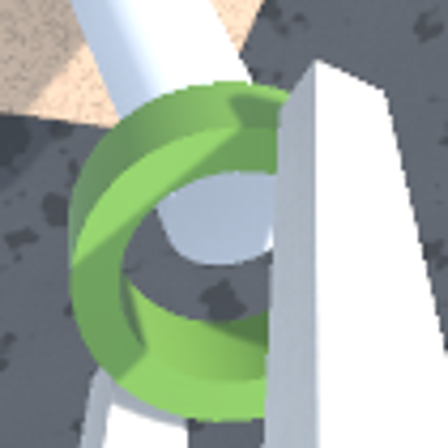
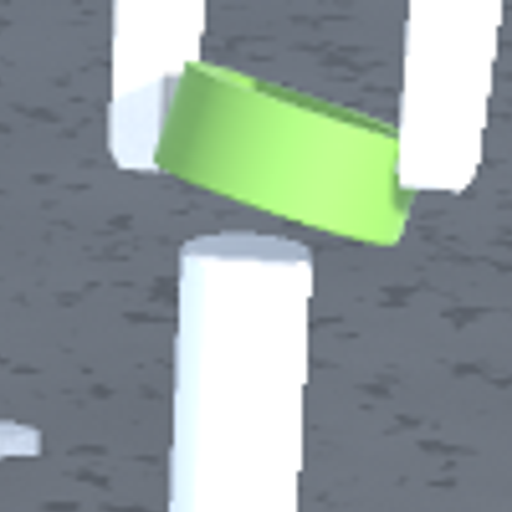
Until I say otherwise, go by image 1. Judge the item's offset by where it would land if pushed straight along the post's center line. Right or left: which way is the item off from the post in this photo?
It's off to the left.

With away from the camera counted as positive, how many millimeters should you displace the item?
3 mm

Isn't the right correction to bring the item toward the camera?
No

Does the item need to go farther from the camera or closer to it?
Farther from the camera, by 3 mm.

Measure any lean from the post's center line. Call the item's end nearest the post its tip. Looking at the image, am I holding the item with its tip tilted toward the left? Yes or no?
No

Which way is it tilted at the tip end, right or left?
right

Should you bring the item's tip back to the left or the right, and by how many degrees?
The left, 4.1°

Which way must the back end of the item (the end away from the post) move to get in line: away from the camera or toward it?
Away from the camera

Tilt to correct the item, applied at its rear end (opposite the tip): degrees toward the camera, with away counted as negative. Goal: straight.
-18.7°

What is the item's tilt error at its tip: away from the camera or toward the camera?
The tip is off by 18.7° away from the camera.
